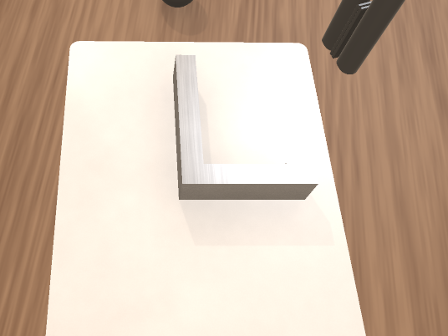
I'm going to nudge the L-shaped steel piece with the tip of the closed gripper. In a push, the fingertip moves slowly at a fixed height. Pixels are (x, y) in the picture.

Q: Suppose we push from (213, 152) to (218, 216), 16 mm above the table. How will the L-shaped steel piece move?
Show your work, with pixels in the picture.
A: In the picture, it goes mostly down.
The center of mass is at (214, 147).
The push's line passes through the center of mass.
Pushing down, through the center of mass, slides it with almost no turn.
Answer: It slides along with almost no turn.
